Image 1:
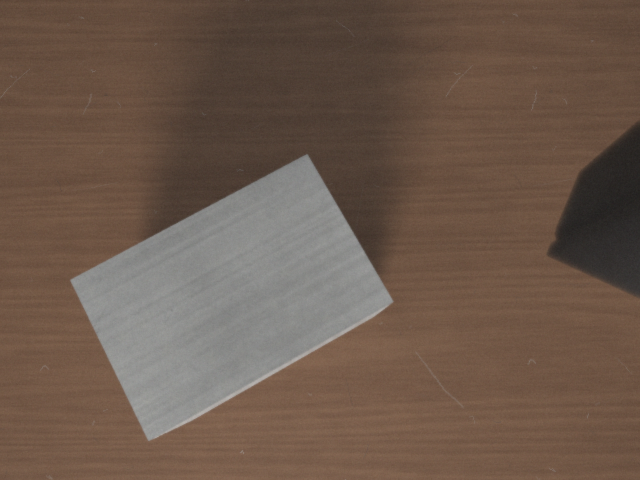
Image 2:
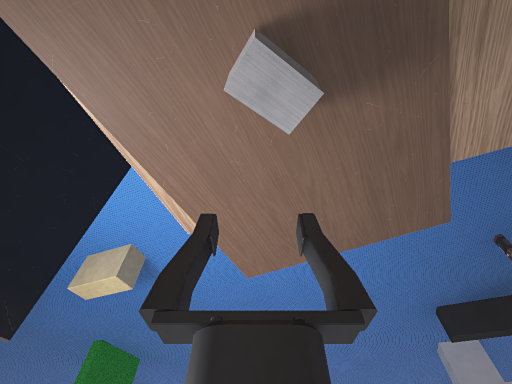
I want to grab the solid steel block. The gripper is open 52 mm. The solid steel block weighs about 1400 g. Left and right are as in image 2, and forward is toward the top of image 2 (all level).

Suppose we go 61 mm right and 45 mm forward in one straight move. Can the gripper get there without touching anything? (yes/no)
yes
